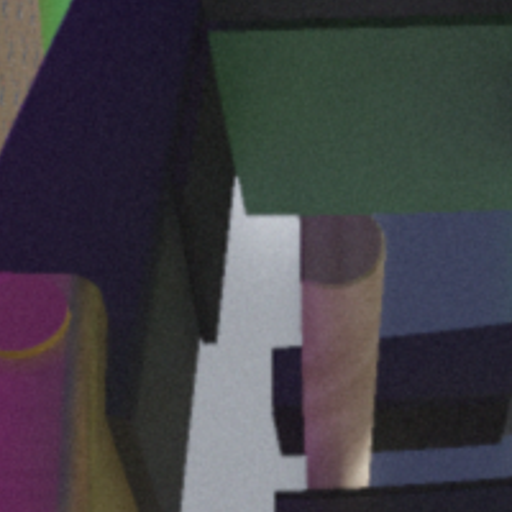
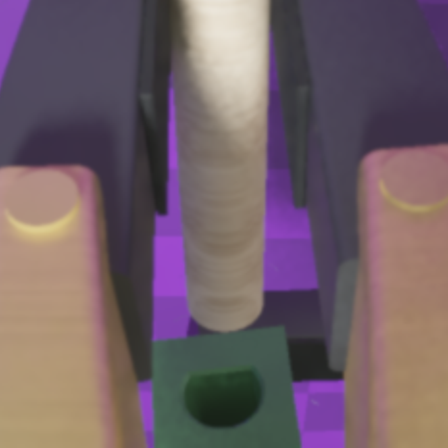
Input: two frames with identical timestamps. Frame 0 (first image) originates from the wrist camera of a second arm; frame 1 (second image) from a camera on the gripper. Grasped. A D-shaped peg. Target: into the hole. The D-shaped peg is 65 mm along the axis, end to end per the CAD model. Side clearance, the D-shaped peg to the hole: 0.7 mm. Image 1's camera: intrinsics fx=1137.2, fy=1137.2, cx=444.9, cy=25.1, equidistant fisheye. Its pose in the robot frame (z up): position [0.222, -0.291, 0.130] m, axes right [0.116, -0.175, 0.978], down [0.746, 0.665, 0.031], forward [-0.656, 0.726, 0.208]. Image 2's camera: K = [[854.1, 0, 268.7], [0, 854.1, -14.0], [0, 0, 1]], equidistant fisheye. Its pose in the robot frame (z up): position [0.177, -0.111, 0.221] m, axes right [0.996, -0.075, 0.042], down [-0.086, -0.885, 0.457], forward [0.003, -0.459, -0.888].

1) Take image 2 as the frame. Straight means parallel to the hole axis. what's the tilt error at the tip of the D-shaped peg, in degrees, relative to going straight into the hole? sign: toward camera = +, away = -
+3.0°

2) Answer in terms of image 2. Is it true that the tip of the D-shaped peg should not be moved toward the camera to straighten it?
Yes

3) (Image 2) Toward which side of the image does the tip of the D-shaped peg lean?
Left

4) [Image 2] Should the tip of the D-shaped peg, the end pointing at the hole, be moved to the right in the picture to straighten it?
Yes

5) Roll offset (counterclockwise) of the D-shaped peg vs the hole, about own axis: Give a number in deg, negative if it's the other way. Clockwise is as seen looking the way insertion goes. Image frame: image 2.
-2.0

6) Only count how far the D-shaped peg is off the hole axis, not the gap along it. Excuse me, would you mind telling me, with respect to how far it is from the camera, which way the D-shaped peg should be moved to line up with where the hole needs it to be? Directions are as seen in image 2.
Nearer the camera
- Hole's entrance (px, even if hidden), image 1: (379, 105)
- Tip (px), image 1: (330, 241)
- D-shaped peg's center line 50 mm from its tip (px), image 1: (328, 467)
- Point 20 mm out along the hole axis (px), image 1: (383, 230)
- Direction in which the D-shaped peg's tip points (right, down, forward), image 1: [0.09, -0.73, -0.68]
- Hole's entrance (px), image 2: (222, 392)
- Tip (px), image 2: (224, 302)
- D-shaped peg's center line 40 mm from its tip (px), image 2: (220, 73)
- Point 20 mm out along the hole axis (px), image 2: (205, 324)
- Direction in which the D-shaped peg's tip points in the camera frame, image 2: [-0.02, 0.85, 0.53]
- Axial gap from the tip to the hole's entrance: 17.3 mm
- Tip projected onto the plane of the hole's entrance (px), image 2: (237, 362)
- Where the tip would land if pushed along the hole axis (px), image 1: (319, 132)

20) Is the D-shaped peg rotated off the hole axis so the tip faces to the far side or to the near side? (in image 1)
Far side

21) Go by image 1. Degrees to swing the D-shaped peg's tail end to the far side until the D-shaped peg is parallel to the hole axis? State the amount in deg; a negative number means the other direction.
5.4

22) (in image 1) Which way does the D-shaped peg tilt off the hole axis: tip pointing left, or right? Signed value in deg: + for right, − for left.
3.9

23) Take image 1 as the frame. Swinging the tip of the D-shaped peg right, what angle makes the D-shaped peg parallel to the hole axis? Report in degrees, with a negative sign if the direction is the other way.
-3.9
